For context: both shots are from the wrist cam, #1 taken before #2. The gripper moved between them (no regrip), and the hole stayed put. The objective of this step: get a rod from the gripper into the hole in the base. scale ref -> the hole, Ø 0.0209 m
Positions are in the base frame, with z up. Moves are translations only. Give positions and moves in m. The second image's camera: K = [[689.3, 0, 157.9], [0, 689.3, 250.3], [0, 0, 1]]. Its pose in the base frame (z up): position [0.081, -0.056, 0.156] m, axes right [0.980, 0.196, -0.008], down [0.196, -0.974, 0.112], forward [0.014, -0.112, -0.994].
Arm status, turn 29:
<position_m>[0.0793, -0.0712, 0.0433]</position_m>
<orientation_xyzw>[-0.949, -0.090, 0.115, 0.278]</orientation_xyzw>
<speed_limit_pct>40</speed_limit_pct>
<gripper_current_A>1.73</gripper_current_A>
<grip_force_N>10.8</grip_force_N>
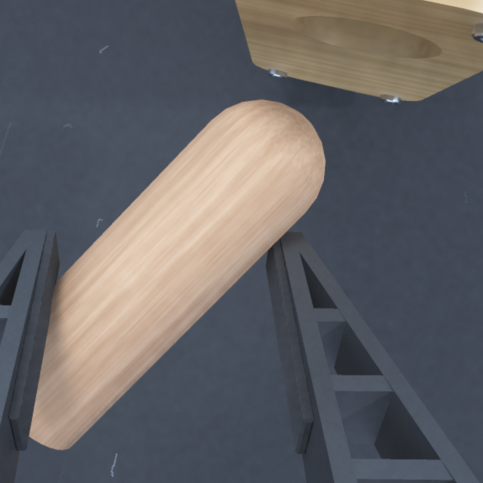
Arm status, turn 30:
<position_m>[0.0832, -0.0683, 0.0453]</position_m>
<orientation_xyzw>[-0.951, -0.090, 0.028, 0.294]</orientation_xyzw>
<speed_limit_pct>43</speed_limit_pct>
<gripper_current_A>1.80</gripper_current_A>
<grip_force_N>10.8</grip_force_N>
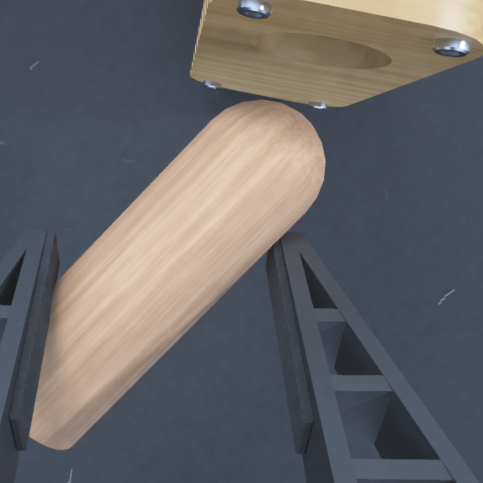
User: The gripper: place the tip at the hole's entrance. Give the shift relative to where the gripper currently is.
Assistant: [-0.0001, 0.0100, 0.0015]
